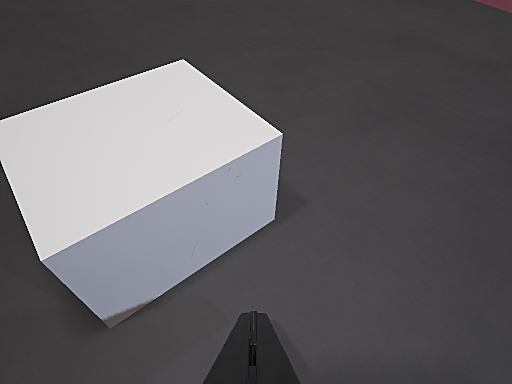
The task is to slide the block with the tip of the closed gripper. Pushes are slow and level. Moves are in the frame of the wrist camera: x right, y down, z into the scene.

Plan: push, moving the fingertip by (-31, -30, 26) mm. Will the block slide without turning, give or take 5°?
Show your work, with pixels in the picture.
The push goes from (253, 320) to (176, 219).
In the picture, it goes mostly up.
The center of mass is at (150, 178). Projected to the push's height, it's at (159, 202).
The push's line passes through the center of mass.
Pushing up, through the center of mass, slides it with almost no turn.
Answer: Yes
